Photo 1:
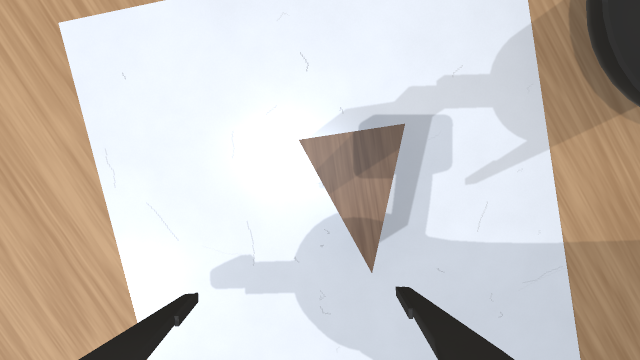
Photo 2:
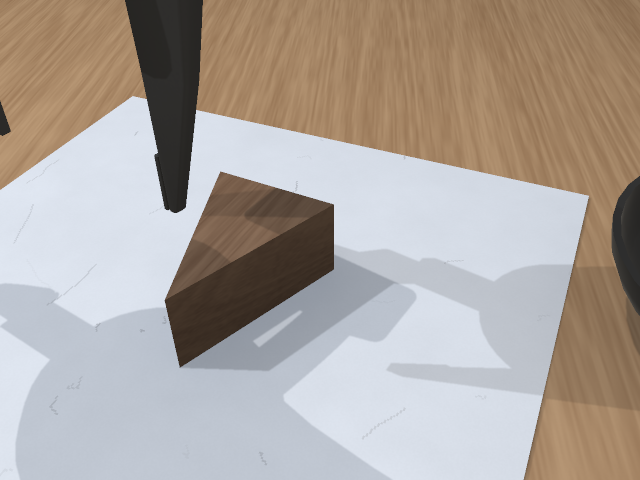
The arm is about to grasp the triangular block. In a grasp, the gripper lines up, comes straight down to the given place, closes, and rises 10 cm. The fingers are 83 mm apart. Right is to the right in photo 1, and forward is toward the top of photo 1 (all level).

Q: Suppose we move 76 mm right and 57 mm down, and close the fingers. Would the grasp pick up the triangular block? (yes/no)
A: no

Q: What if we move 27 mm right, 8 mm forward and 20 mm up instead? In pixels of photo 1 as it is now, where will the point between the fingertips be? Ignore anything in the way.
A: (369, 296)

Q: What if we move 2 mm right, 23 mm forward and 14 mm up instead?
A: (301, 249)

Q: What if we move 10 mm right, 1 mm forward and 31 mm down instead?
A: (320, 266)

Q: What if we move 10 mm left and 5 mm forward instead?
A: (272, 283)
